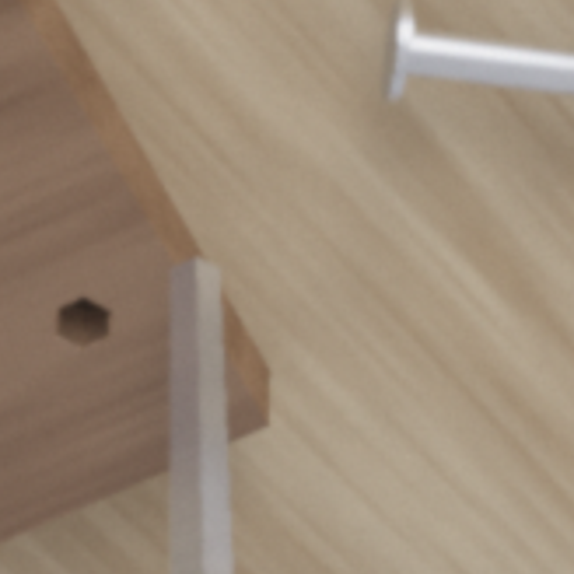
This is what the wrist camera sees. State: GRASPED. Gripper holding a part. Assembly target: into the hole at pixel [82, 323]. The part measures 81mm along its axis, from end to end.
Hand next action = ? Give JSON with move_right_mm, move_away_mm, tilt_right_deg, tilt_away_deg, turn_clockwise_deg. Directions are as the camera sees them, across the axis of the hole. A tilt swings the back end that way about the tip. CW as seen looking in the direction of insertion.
{"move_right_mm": -9.1, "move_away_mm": 7.4, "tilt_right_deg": -5, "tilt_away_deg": -8, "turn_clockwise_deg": -1}

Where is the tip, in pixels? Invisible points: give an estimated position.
(194, 276)

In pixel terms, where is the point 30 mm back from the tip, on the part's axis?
(200, 548)

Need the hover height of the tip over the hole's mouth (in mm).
2.3 mm

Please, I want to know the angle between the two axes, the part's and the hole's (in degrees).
9 degrees
